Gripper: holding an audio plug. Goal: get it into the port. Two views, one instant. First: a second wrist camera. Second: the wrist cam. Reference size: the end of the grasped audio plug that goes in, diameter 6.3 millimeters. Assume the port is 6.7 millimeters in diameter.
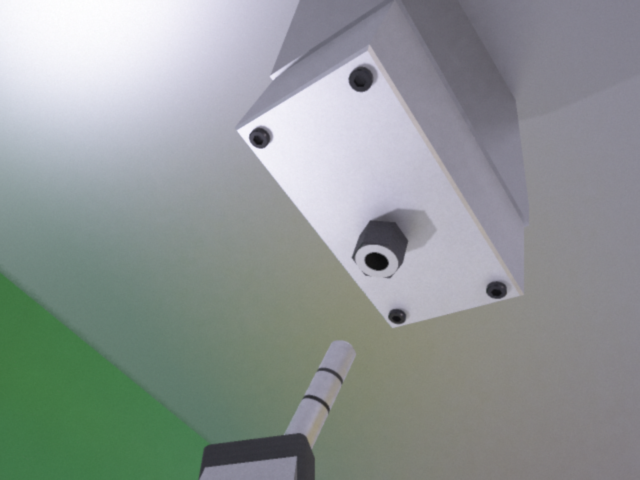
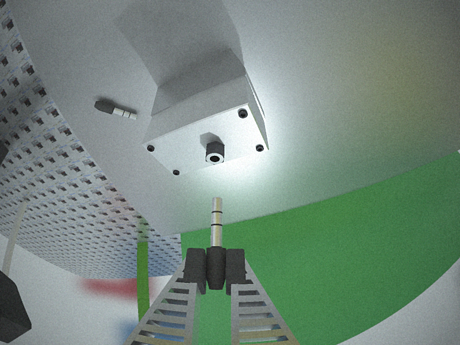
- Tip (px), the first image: [344, 346]
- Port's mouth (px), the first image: [376, 261]
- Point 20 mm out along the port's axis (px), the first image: [360, 315]
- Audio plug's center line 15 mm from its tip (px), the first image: [319, 398]
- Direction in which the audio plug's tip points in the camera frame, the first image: [0.41, -0.62, 0.67]
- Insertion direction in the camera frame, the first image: [0.28, -0.63, 0.73]
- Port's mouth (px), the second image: [214, 158]
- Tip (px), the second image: [217, 197]
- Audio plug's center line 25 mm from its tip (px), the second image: [216, 239]
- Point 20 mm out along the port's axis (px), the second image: [213, 184]
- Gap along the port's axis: 28 mm
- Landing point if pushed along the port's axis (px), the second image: [218, 161]
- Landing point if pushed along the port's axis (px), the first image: [369, 268]
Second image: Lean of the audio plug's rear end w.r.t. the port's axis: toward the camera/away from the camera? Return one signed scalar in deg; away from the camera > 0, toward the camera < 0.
8
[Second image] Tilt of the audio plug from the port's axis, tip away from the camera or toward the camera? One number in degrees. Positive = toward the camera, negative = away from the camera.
8
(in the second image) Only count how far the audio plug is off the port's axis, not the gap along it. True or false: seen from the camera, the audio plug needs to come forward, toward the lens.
True
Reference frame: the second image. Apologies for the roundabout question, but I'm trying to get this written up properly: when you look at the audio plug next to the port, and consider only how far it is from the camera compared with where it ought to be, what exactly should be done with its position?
Move it closer to the camera
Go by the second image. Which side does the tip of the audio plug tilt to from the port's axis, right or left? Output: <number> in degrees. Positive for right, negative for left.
-1
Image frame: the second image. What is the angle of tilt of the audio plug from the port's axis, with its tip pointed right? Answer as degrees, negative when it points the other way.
-1
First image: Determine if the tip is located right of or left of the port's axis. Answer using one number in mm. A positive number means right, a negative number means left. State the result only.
-1
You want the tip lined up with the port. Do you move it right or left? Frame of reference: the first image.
Right
